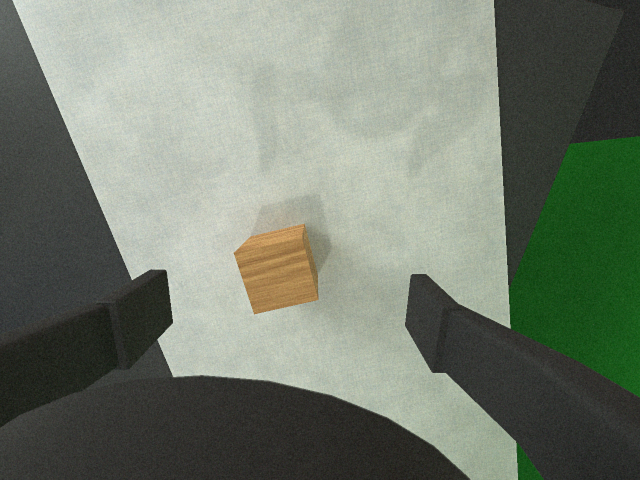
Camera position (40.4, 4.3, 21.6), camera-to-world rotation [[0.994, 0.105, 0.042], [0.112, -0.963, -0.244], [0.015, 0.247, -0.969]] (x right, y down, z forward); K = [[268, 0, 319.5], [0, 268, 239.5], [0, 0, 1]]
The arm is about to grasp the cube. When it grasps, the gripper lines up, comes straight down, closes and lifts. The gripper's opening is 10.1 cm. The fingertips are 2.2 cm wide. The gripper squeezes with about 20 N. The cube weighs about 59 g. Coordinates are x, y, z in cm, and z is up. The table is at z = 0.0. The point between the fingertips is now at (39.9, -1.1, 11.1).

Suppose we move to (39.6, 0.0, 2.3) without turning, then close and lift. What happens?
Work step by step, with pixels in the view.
Open fingertips: (229, 229) and (367, 232)
Their height above the table: 2.3 cm
Way in: clear.
The fingers overlap it by 2.3 cm from their tips.
Width at the pads: 4.5 cm
Once gripped, the pads press on it head-on.
Weight: about 59 g
Center of mass: (281, 265), 2.2 cm horizontally from the middle of where it's gripped
The pads can hold that.
Answer: It's held firmly, and lifts cleanly.

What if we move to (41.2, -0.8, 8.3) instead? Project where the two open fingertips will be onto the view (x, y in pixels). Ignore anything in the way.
(224, 271) and (416, 275)

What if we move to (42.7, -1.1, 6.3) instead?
(260, 265) and (427, 268)

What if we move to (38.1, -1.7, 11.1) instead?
(129, 306) and (364, 310)

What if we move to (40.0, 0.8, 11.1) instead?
(172, 255) and (418, 260)

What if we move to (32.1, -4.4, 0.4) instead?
(143, 266) and (266, 268)

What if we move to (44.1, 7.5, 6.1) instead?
(296, 114) and (483, 120)

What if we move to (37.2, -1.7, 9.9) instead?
(124, 292) and (340, 296)

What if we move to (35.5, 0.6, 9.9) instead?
(82, 241) and (310, 246)
